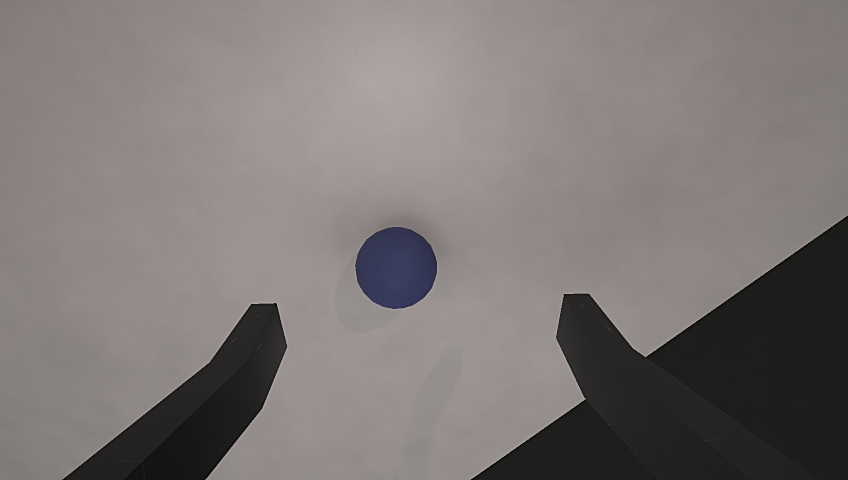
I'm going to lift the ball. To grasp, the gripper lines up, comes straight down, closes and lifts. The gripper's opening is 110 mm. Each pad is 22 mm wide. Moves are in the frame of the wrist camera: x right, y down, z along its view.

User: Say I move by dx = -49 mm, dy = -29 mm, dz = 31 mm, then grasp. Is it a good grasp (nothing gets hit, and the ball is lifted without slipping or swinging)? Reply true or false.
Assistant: false

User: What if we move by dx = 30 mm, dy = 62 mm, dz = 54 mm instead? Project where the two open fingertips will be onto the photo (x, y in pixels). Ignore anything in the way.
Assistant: [375, 418] and [579, 411]

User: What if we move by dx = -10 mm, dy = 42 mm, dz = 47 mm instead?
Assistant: [296, 386] and [508, 379]

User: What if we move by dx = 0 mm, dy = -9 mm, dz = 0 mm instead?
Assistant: [282, 303] and [559, 295]

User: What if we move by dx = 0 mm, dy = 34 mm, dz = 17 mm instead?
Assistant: [296, 393] and [545, 385]

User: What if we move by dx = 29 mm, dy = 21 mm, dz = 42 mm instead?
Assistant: [370, 349] and [588, 342]

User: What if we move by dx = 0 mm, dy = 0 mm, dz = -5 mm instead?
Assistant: [277, 328] and [563, 319]

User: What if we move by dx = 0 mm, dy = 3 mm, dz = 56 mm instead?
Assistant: [320, 308] and [523, 302]

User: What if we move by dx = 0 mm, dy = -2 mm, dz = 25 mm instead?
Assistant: [302, 308] and [540, 300]
